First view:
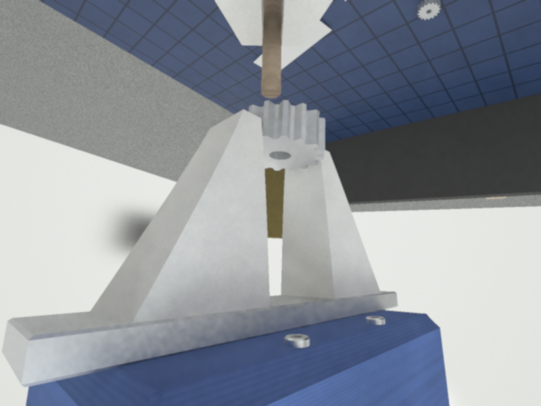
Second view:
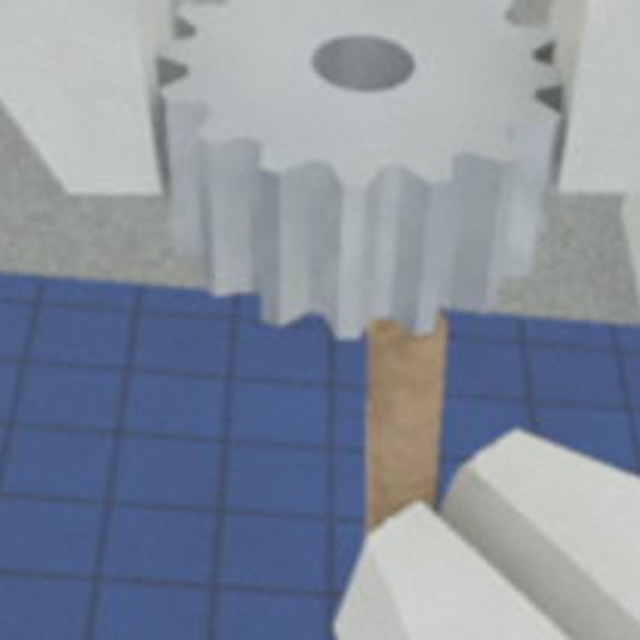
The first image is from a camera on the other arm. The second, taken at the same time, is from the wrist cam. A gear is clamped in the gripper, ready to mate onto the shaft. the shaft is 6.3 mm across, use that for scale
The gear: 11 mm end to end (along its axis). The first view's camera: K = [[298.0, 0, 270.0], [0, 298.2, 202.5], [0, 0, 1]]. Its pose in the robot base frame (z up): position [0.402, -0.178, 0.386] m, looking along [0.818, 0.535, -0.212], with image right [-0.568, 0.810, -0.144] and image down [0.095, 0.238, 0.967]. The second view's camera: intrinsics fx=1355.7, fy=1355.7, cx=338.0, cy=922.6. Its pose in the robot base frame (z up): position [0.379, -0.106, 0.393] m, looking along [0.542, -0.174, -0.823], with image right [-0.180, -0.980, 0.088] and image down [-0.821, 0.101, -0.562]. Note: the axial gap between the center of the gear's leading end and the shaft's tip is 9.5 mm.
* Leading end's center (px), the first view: [281, 124]
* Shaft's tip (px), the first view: [271, 93]
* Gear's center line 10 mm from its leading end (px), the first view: [280, 153]
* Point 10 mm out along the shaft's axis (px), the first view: [270, 122]
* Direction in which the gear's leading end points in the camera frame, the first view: [0.06, -0.97, 0.23]
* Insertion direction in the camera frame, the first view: [0.02, -0.98, 0.20]
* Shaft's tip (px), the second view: [407, 320]
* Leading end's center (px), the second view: [355, 215]
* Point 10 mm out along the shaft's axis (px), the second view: [412, 200]
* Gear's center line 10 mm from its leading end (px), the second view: [362, 74]
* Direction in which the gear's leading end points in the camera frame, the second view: [-0.04, 0.50, 0.87]
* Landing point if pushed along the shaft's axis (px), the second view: [354, 328]
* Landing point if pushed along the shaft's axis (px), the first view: [281, 97]
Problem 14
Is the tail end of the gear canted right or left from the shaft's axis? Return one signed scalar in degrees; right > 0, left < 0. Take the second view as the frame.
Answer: 3
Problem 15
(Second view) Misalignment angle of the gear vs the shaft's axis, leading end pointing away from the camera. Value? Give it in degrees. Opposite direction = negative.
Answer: 0
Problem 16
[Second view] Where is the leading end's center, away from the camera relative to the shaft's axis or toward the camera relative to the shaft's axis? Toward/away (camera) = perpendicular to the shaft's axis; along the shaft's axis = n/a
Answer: Toward
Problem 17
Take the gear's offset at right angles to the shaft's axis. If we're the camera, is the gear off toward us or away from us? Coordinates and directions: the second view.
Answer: toward us
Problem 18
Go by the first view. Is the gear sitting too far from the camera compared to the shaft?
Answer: Yes
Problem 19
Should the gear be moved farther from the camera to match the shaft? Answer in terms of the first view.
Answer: No
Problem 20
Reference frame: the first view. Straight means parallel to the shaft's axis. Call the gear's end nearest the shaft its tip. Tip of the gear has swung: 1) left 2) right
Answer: 2
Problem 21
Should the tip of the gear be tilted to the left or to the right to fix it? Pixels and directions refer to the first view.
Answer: The tip should be tilted to the left.
